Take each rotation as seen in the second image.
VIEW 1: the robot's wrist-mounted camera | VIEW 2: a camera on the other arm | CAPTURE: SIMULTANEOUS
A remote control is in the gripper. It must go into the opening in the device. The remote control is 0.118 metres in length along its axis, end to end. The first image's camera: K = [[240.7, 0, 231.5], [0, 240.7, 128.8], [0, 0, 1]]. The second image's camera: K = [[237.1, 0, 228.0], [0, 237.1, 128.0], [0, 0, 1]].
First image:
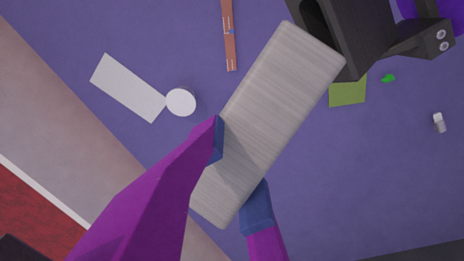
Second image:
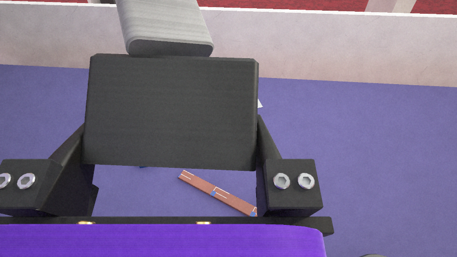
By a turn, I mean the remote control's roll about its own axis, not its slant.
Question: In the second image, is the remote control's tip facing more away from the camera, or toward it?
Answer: toward
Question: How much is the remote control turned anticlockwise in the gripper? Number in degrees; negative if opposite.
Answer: -26
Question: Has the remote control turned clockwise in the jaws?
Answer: yes
